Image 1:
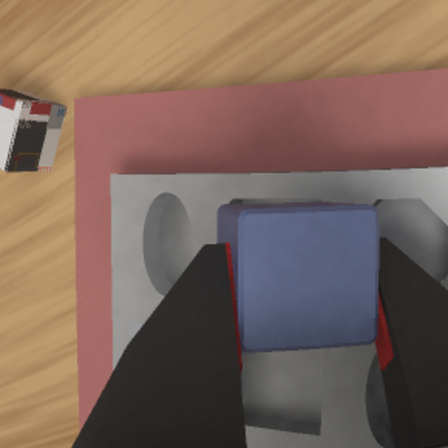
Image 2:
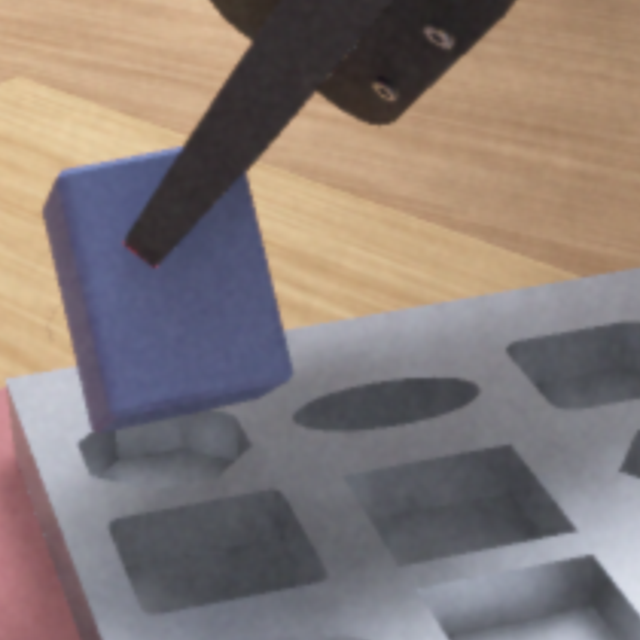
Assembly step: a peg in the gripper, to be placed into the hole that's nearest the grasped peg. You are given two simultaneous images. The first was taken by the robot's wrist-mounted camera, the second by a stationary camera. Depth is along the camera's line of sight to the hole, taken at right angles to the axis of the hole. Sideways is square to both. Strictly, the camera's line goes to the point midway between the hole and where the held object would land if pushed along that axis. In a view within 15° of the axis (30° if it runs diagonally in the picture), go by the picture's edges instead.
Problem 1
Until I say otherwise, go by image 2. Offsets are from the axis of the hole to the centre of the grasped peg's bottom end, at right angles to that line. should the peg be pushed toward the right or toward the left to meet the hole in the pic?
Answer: toward the right

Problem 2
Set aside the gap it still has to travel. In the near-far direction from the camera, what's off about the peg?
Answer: It's too far from the camera.

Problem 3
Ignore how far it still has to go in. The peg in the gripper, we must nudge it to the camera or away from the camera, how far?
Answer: To the camera, 7.7 mm.

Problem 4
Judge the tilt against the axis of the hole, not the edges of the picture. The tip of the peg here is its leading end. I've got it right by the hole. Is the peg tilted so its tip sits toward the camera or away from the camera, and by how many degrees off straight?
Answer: Tip toward the camera, 32°

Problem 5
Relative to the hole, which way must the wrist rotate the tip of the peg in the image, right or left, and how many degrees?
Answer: Left, 8 degrees

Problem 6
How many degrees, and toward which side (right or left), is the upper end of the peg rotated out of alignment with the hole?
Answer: 8° to the left

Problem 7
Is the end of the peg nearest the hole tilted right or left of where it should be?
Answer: right
